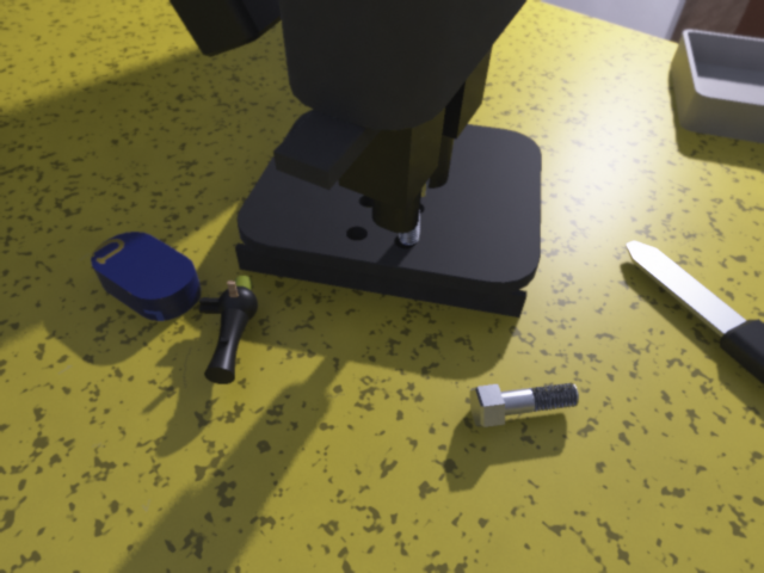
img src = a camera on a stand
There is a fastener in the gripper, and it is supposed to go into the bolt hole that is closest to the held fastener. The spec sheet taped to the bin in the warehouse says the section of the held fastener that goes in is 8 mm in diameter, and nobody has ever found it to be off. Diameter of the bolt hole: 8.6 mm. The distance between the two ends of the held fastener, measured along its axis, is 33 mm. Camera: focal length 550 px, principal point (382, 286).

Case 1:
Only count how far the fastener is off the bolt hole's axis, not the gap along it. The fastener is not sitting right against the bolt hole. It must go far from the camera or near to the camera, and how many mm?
Near to the camera, by 1.6 mm.
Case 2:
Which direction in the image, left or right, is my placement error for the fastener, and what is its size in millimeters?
Right, 1.3 mm
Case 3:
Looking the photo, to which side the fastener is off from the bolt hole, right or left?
Right
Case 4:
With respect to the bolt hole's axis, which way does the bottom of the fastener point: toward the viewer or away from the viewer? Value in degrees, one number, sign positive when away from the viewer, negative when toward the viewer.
6
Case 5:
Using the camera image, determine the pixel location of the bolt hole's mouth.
(405, 241)
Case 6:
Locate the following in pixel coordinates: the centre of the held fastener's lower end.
(408, 237)
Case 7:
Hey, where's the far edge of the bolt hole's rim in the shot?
(405, 233)
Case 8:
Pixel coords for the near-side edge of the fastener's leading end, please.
(408, 245)
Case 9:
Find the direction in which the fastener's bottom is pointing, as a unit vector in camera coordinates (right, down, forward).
[0.03, 0.62, 0.79]
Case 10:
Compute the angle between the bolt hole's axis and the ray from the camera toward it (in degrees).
49 degrees
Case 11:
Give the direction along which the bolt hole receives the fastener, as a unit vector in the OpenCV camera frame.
[-0.03, 0.69, 0.72]
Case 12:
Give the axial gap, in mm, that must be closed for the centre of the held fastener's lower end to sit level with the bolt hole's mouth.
0.5 mm
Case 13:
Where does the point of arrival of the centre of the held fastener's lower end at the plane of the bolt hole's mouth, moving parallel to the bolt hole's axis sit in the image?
(408, 238)
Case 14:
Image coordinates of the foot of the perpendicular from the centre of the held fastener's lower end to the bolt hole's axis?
(405, 240)
